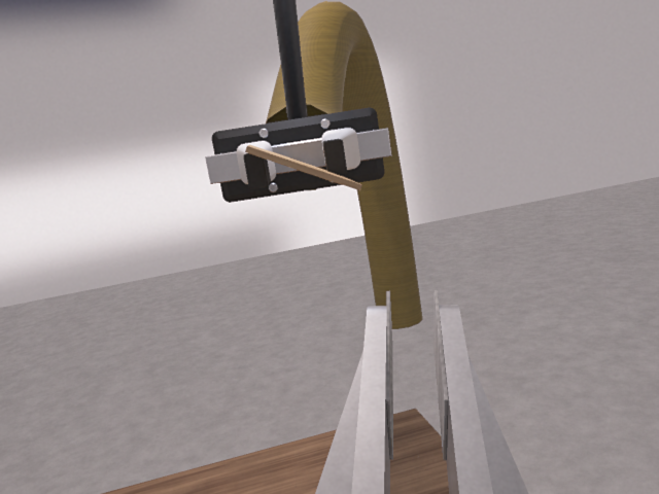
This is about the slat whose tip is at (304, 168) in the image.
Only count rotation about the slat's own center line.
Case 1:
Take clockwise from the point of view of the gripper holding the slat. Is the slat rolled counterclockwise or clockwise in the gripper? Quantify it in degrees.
28° counterclockwise
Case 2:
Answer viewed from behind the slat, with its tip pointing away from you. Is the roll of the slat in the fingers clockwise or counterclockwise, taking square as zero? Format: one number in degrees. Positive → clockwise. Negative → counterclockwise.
-28
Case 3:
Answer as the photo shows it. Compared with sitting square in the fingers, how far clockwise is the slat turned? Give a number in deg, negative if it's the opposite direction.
+28
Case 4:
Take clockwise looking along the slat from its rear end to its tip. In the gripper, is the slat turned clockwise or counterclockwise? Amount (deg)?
28° counterclockwise
